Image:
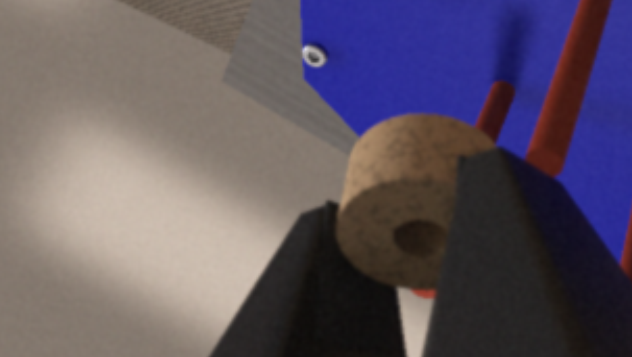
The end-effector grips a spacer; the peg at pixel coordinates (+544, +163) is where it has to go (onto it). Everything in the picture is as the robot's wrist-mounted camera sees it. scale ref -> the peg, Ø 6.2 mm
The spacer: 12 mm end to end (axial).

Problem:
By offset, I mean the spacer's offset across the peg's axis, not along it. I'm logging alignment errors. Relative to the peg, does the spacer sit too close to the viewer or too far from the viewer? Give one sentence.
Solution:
It sits too close to the viewer.
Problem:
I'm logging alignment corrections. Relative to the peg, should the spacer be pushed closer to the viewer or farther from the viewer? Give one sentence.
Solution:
It should be pushed farther from the viewer.
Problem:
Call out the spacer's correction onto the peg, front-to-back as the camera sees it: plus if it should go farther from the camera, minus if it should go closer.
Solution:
+4.1 mm
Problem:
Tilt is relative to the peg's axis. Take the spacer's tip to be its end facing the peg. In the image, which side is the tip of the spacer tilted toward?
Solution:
Left
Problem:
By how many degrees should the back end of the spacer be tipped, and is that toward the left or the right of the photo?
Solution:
13°, toward the left.
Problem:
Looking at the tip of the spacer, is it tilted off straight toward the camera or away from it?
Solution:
Away
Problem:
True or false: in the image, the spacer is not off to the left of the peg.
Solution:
False
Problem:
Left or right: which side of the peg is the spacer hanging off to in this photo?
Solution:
left
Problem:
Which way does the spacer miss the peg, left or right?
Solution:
left
